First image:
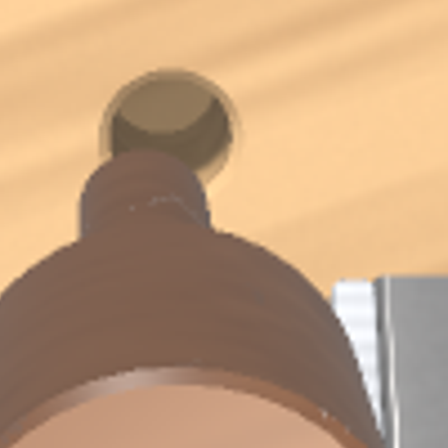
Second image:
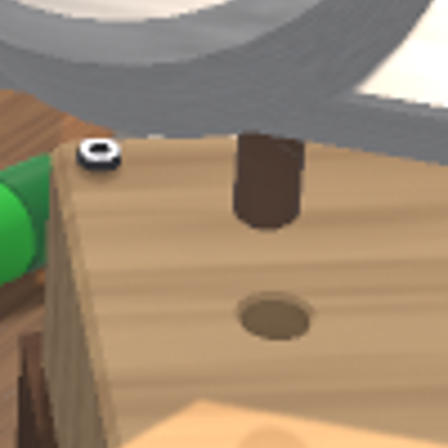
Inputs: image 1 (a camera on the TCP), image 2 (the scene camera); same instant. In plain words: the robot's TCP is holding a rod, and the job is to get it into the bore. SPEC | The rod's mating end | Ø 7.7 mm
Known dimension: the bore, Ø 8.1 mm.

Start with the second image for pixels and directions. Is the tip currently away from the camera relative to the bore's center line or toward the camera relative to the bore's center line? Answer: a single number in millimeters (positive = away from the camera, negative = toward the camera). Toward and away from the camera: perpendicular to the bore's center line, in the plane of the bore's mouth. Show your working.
The second image: tip at [265, 215], bore at [275, 315]
The first image: tip at [142, 207], bore at [170, 140]
Let g be the gap along the axis, d the offset away from the second image's camera, and s the offset to the right in the second image
s ≈ -2.2 mm
In the second image it looks 11.2 mm out along the axis: 0.8 g + 0.59 d = 11.2
In the first image it looks 3.7 mm out along the axis: 0.23 g - 0.97 d = 3.7
Solving: g = 14.3 mm, d = -0.4 mm
Answer: -0.4
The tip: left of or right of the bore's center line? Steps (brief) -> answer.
Tip at [265, 215], bore at [275, 315]
Gap along the axis ≈ 14.3 mm
Pushed straight in, it lands at [256, 316]
Its miss has a component of 18.9 px left
Scale that way ≈ 8.67 px/mm
Offset = 18.9 / 8.67 = 2.2 mm
Answer: Left
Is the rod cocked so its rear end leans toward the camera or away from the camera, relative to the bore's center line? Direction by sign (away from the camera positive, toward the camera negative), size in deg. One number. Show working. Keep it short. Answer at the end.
Tip at [265, 215]
10 mm back along its center line: [271, 144]
If it were straight, that would be at [271, 142]
The difference has a component of 2.2 px toward the camera
At about 4.99 px/mm, that's 2.2 / 4.99 = 0.4 mm
Its rear end leans asin(0.4 / 10) = 2° that way, so its tip points away from the camera
Answer: -2
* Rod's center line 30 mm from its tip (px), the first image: [158, 394]
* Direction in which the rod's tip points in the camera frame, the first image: [0.01, -0.16, 0.99]
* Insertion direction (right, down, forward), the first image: [0.02, -0.12, 0.99]
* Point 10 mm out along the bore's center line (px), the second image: [282, 245]
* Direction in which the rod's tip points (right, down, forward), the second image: [-0.04, 0.80, 0.60]
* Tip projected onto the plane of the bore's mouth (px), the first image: [138, 152]
